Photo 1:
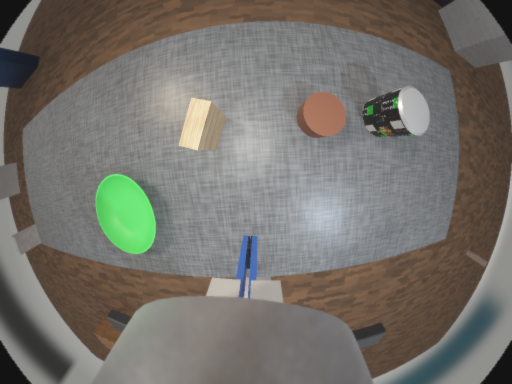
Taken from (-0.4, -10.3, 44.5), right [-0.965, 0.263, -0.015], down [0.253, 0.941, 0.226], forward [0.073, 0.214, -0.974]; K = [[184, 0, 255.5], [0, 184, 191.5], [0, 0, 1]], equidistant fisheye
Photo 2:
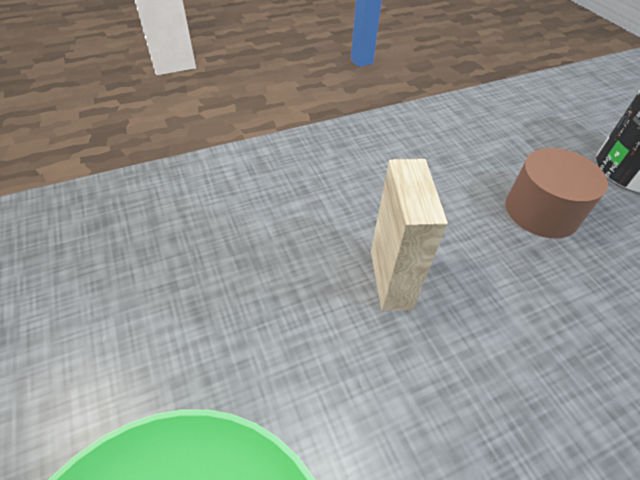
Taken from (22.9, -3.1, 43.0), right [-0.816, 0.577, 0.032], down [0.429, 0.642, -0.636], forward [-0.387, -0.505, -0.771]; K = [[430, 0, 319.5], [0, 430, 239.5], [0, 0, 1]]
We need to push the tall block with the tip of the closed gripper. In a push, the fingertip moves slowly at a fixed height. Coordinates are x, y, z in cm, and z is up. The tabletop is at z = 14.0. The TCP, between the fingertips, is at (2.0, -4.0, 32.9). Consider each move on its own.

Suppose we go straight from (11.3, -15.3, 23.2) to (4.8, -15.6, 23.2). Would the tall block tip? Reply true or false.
true

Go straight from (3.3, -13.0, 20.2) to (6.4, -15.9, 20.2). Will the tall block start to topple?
Yes

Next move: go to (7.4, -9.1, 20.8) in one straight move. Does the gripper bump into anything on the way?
No.

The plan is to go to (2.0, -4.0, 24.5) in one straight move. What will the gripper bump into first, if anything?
Nothing

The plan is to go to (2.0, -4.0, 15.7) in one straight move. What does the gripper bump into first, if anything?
Nothing
